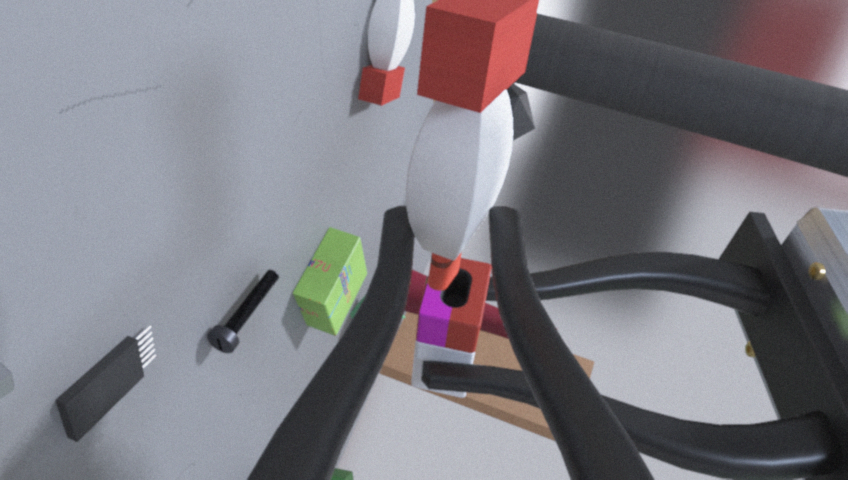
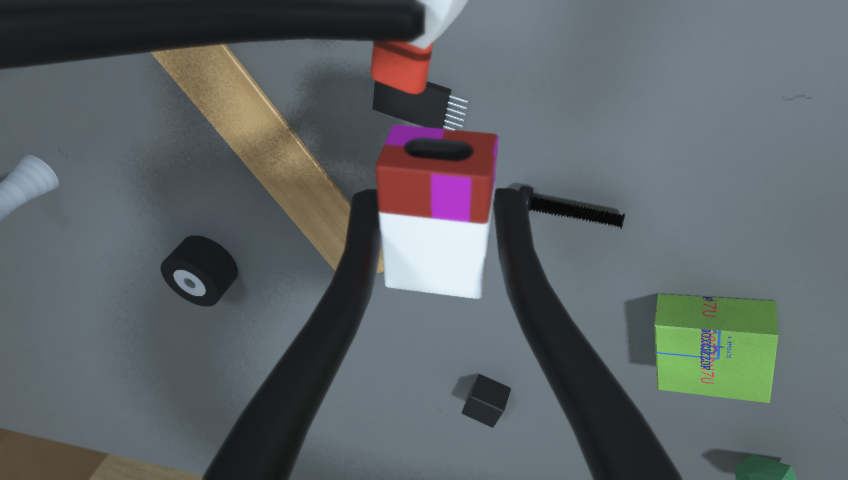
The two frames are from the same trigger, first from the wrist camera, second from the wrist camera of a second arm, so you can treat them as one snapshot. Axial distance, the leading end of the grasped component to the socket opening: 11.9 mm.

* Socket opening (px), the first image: [456, 287]
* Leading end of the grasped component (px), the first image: [443, 277]
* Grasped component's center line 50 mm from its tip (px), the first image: [476, 67]
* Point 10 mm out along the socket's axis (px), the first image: [460, 260]
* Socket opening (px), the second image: [438, 149]
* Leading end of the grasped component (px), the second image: [397, 81]
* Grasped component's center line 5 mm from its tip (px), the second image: [400, 57]
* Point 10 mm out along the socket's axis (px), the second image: [438, 102]
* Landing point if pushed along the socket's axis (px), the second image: [400, 136]
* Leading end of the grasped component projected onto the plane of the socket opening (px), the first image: [438, 309]
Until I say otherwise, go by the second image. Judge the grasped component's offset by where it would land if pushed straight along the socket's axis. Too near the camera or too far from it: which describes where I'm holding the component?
Too far from it.
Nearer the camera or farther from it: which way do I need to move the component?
Nearer the camera.
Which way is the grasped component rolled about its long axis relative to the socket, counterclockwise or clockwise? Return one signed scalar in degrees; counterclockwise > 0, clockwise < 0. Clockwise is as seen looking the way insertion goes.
-14
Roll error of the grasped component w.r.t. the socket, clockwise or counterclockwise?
Clockwise
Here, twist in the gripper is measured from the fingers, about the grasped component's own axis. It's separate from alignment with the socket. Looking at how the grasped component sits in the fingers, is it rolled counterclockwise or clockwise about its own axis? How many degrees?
Clockwise, 23°
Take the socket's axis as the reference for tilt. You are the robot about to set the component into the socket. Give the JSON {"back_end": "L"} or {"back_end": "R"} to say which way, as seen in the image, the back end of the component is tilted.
{"back_end": "R"}
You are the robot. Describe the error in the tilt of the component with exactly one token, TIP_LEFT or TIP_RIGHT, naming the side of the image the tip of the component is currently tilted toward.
TIP_LEFT
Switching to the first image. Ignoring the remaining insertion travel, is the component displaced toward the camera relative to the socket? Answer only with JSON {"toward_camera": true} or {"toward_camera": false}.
{"toward_camera": true}
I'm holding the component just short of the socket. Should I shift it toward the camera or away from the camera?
I should shift it away from the camera.
